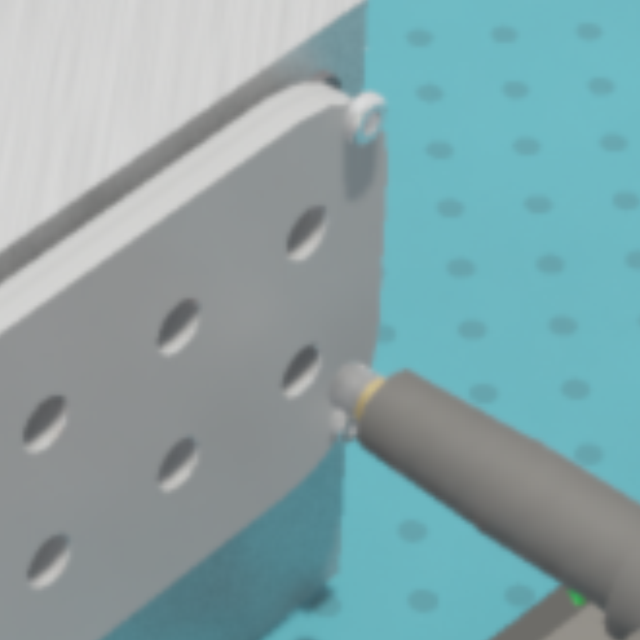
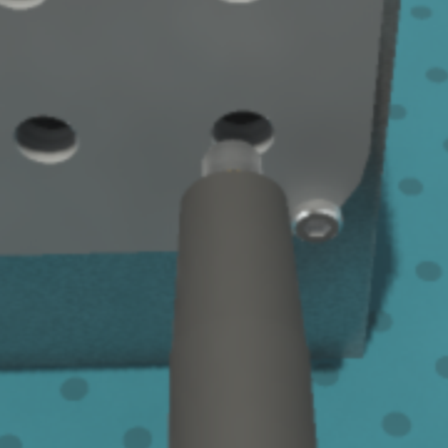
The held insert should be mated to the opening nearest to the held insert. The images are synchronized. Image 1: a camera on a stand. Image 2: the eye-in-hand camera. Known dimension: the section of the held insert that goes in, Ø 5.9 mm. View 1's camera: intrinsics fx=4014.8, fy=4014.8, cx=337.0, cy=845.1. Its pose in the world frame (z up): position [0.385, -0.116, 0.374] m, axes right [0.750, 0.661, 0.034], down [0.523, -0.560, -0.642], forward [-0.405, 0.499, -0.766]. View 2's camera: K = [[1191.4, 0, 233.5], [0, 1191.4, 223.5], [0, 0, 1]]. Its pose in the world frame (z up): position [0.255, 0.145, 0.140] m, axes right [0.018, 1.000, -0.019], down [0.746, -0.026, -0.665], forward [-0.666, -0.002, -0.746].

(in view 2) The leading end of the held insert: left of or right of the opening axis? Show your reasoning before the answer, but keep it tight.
Tip at x=232, y=159, opening at x=242, y=134
Gap along the axis ≈ 7.4 mm
Pushed straight in, it lands at x=231, y=110
Its miss has a component of 10.9 px left
Scale that way ≈ 9.4 px/mm
Offset = 10.9 / 9.4 = 1.2 mm
Final answer: left
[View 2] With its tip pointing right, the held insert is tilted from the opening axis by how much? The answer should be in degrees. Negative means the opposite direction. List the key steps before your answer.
Tip at x=232, y=159
30 mm back along its center line: x=241, y=413
If it were straight, that would be at x=238, y=412
The difference has a component of 3.3 px right
At about 11.85 px/mm, that's 3.3 / 11.85 = 0.3 mm
Its rear end leans asin(0.3 / 30) = 1° that way, so its tip points left
Final answer: -1
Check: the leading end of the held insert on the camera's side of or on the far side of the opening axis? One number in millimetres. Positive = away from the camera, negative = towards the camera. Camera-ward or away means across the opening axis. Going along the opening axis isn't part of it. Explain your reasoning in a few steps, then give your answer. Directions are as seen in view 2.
View 2: tip at x=232, y=159, opening at x=242, y=134
View 1: tip at x=343, y=382, opening at x=301, y=370
Let g be the gap along the axis, d the offset away from view 2's camera, and s the offset to the right in view 2
s ≈ -1.2 mm
In view 2 it looks 2.5 mm out along the axis: 0.69 g + 0.72 d = 2.5
In view 1 it looks -1.4 mm across the axis (down is positive): 0.63 d - 0.78 s = -1.4
Solving: g = 7.5 mm, d = -3.7 mm
Final answer: -3.7
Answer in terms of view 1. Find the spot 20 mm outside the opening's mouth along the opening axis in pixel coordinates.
x=432, y=453
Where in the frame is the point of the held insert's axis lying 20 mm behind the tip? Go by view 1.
x=477, y=466
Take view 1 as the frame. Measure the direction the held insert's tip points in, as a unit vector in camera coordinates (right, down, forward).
[-0.76, -0.52, 0.40]
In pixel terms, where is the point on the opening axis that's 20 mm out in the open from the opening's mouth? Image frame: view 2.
x=247, y=279
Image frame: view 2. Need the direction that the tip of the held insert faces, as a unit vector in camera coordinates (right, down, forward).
[-0.03, -0.75, 0.66]
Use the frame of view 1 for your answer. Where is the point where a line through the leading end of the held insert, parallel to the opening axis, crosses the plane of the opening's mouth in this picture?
x=296, y=352
